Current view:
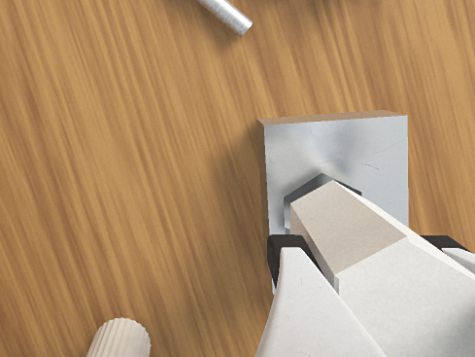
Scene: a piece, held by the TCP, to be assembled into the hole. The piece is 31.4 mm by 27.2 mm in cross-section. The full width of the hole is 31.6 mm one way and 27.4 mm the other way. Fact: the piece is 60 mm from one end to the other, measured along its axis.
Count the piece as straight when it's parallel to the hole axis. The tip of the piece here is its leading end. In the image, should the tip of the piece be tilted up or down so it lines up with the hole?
up

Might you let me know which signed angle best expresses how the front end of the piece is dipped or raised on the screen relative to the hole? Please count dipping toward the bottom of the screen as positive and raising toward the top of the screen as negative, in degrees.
+4°

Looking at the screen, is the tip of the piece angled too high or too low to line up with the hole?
Too low

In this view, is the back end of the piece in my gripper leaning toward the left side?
Yes

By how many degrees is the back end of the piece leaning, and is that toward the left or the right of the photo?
3°, toward the left.

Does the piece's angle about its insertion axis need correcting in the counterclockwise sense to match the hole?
Yes.

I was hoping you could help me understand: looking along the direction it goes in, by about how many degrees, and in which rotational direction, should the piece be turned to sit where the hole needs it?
4° counterclockwise
